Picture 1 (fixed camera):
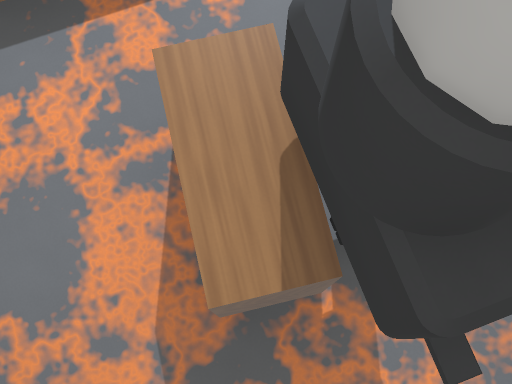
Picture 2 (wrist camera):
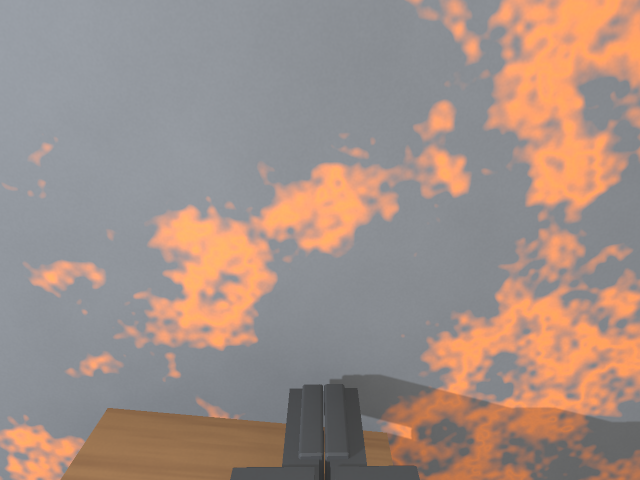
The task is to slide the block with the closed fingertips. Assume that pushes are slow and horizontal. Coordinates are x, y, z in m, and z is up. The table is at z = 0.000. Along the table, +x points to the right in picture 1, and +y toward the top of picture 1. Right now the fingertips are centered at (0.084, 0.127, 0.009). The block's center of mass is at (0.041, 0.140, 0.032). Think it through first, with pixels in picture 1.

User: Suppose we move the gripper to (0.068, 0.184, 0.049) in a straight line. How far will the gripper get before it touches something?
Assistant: Path of the gripper's tip: (349, 226) to (317, 52)
Height above the table: 0.009 m to 0.049 m
Nothing is in the way.
Answer: All the way
